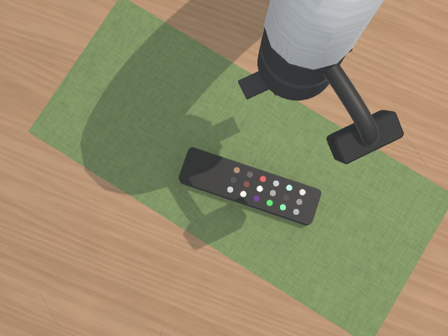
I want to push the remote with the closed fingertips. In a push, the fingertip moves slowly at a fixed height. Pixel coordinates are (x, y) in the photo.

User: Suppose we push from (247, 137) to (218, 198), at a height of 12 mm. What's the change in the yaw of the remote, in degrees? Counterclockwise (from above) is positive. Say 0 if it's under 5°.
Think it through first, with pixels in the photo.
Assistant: In the photo, it goes mostly down.
The center of mass is at (249, 186).
The push's line passes left of the center of mass.
Pushing down, left of the center of mass, turns it counterclockwise.
Answer: 36
